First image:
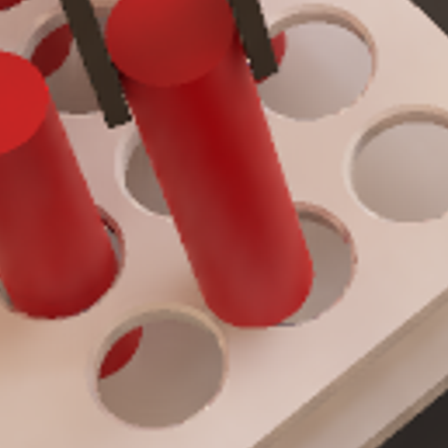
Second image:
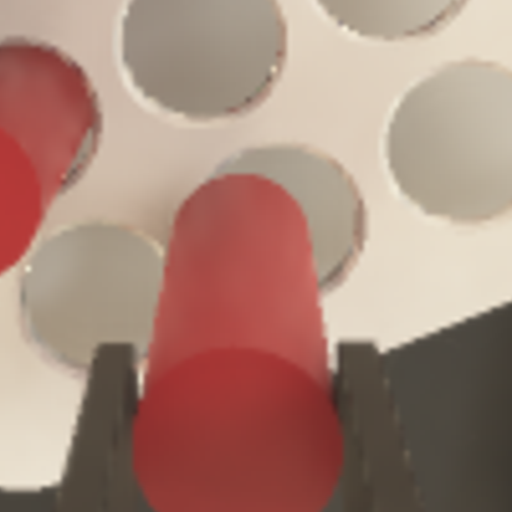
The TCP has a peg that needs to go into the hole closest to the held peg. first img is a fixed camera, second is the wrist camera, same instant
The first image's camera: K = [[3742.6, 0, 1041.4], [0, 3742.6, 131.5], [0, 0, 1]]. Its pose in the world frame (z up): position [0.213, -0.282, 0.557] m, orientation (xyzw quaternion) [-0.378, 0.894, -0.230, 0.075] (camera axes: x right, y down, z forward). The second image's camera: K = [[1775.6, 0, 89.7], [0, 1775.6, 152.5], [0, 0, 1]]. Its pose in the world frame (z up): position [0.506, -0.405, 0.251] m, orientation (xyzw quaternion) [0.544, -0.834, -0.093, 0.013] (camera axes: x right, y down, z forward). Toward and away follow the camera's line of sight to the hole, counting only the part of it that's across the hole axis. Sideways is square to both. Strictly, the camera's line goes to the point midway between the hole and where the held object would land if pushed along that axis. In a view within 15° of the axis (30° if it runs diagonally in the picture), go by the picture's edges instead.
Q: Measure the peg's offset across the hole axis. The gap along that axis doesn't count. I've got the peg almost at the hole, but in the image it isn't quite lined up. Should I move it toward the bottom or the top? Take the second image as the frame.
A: top

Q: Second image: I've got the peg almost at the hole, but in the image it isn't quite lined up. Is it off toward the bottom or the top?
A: bottom

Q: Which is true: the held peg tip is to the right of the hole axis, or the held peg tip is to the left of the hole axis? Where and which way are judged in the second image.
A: Left

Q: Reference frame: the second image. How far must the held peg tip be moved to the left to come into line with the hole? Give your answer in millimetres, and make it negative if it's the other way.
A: -4.9

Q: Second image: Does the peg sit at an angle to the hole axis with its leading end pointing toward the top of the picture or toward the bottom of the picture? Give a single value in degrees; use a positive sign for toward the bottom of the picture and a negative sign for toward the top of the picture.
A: 0

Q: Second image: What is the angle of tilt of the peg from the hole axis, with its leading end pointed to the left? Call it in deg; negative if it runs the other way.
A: 0

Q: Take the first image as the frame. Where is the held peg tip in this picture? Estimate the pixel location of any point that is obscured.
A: (257, 277)

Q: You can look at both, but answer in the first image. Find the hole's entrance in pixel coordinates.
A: (286, 263)

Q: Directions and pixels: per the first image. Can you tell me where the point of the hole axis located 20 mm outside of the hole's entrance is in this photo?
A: (268, 205)

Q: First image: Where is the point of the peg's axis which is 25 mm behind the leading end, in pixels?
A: (231, 205)

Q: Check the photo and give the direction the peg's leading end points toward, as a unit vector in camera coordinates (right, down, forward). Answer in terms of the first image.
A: [-0.03, 0.47, 0.88]

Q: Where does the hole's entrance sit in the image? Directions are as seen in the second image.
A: (279, 225)

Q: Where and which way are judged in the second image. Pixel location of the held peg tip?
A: (240, 240)

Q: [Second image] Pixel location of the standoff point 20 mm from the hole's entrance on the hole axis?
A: (284, 261)

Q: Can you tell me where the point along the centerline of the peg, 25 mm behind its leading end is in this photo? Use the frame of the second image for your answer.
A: (239, 290)

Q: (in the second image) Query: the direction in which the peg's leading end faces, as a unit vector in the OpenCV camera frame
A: [0.09, -0.17, 0.98]

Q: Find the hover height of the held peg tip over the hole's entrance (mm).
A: 1.7

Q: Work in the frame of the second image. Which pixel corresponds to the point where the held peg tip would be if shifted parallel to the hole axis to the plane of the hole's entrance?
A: (240, 238)

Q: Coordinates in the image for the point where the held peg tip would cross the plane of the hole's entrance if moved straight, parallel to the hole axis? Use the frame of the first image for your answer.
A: (258, 282)

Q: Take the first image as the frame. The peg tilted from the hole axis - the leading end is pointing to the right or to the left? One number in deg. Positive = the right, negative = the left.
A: 0

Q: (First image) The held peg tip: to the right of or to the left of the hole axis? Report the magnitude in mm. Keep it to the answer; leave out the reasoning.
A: 4.9 mm left

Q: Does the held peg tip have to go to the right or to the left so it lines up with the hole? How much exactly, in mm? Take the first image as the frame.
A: 4.9 mm right
